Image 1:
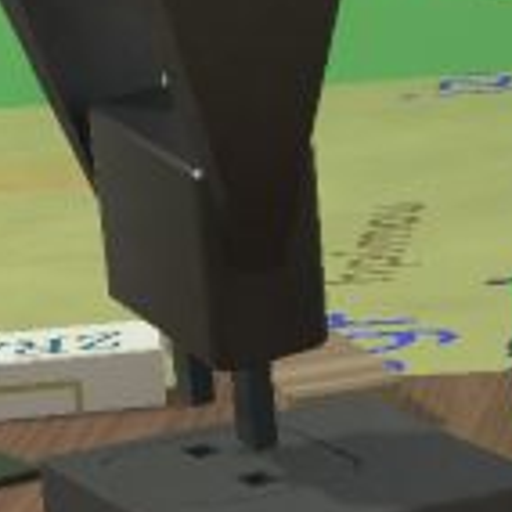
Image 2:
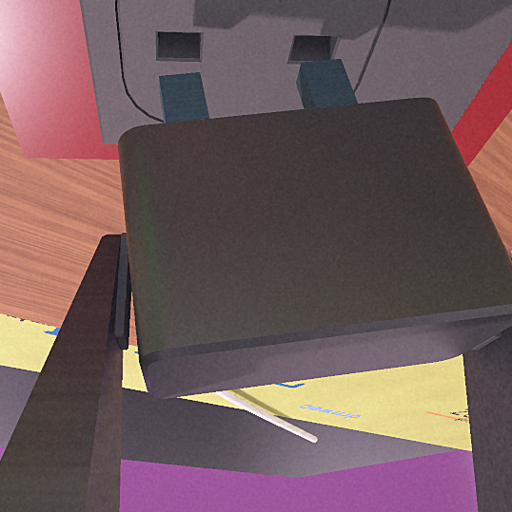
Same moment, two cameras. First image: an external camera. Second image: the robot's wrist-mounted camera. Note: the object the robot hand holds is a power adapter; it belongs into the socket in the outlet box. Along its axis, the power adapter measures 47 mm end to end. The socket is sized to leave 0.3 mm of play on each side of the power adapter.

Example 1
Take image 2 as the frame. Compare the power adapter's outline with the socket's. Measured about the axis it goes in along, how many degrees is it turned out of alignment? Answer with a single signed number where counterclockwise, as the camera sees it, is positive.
+1.6 degrees
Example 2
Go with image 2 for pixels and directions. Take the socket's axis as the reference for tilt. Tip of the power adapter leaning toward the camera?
Yes
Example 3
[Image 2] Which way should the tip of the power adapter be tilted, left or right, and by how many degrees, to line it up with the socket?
Right, 6.8 degrees
